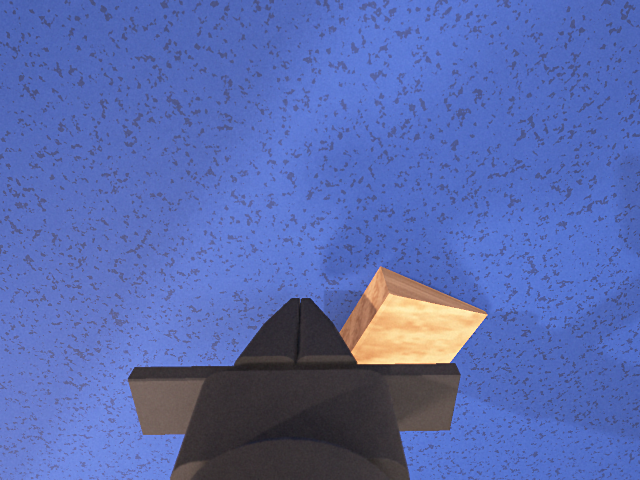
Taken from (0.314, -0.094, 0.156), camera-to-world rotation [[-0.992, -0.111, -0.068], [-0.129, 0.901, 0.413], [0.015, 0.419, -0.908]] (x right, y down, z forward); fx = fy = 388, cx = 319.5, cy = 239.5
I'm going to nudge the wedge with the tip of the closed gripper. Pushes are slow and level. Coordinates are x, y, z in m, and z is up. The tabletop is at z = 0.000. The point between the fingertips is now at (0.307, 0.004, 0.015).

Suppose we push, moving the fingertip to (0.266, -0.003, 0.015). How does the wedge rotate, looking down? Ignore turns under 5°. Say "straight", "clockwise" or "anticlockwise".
clockwise

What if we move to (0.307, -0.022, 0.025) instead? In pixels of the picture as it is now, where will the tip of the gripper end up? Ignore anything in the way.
(306, 267)

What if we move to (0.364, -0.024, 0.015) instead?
(163, 235)
